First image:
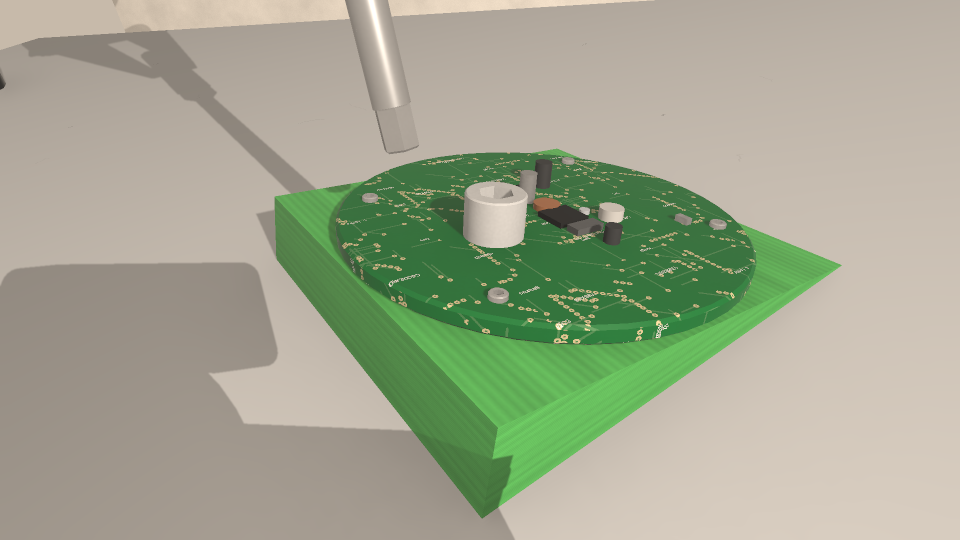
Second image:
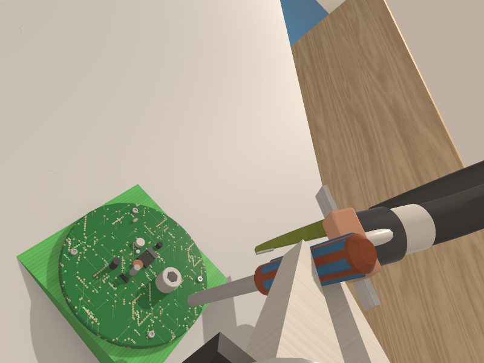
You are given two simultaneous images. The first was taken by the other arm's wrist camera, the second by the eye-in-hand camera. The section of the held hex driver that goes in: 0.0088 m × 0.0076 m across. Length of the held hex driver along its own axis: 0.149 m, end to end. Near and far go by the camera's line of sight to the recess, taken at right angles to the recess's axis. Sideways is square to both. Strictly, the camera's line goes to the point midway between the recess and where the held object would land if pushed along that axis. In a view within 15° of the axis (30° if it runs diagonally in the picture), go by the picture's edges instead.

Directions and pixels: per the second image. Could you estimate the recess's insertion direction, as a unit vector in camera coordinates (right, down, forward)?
[-0.58, 0.56, 0.59]
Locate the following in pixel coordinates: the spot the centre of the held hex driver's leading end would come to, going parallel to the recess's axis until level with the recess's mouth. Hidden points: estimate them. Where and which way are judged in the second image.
(184, 306)
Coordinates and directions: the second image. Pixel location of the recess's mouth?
(172, 276)
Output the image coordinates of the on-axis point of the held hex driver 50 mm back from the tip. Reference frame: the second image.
(231, 289)
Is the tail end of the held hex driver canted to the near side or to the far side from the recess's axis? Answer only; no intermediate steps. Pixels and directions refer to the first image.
far side
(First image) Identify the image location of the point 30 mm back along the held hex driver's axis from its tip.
(368, 9)
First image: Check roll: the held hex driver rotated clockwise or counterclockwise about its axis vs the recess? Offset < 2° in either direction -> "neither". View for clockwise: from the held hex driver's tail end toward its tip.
counterclockwise
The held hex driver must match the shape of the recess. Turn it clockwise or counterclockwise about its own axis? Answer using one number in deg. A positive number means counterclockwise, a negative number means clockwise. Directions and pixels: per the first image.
-12
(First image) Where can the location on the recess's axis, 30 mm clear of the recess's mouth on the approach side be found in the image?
(505, 65)
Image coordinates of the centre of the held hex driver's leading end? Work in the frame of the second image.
(192, 300)
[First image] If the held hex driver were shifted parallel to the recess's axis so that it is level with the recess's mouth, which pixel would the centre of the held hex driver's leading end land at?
(402, 193)
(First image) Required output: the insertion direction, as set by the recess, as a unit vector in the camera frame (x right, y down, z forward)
[-0.05, 0.88, 0.48]
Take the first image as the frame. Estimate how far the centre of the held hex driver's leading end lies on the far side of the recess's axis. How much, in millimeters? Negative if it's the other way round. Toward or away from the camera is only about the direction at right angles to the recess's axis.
-3.3
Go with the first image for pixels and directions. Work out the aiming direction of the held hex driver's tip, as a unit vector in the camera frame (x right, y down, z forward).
[0.18, 0.90, 0.39]
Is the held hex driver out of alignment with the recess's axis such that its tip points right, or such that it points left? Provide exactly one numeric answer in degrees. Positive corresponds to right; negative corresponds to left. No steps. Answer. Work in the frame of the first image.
+13
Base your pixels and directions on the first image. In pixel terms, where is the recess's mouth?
(496, 192)
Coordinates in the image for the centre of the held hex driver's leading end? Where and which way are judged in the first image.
(402, 149)
